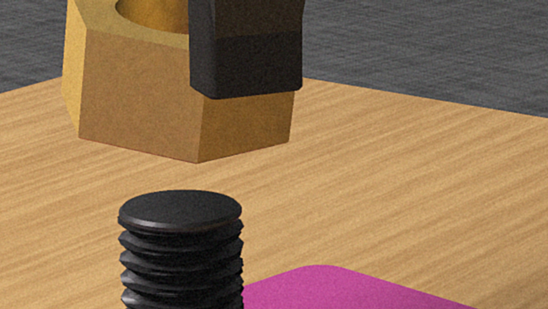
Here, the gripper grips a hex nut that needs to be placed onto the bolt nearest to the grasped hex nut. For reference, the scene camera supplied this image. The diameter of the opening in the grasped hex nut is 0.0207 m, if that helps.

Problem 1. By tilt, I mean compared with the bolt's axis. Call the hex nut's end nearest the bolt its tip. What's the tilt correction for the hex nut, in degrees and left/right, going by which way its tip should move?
6.8° right

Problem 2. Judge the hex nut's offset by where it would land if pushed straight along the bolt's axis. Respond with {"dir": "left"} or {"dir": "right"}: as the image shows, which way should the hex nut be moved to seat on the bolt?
{"dir": "right"}

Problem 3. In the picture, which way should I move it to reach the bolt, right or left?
right

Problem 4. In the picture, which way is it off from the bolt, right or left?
left

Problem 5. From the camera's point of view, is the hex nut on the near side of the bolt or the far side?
The near side.

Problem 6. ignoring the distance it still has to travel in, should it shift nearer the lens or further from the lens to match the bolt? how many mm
further from the lens, 0.9 mm

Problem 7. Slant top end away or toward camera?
away

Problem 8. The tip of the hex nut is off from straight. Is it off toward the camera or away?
away

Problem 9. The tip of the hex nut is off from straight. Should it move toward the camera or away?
toward
